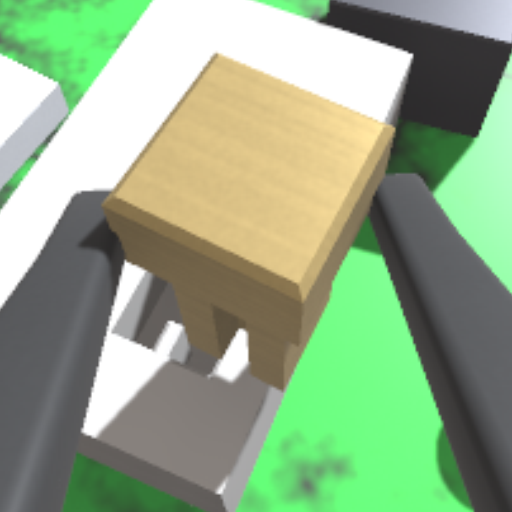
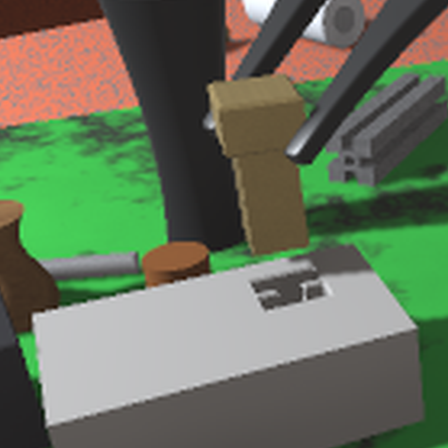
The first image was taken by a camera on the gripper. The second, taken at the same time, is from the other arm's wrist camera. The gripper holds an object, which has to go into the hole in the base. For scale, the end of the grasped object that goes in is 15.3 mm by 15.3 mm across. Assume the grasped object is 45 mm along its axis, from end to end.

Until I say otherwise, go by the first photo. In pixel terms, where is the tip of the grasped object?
(261, 321)
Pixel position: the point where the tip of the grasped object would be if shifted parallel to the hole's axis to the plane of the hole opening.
(261, 339)
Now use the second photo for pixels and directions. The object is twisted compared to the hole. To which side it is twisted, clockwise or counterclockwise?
Clockwise
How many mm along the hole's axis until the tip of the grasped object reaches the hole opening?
8.0 mm
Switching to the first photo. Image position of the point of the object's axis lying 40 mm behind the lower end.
(255, 183)
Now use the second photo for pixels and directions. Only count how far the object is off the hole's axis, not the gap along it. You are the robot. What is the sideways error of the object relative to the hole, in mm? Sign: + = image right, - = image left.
-1.8 mm
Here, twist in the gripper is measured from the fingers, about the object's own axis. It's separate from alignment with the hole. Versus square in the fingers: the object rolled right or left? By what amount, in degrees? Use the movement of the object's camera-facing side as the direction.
Left, 31 degrees
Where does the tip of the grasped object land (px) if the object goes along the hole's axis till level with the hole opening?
(280, 265)
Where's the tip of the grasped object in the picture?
(277, 240)
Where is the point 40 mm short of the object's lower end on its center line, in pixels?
(256, 105)
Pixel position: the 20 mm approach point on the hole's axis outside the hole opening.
(281, 222)
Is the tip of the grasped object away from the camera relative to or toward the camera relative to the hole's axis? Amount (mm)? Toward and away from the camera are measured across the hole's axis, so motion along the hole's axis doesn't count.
Away, 13.6 mm
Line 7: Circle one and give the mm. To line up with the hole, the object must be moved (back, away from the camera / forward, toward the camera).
Forward, toward the camera, 13.6 mm
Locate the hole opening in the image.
(290, 286)
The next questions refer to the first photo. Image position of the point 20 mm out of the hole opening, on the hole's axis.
(171, 248)
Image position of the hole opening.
(185, 303)
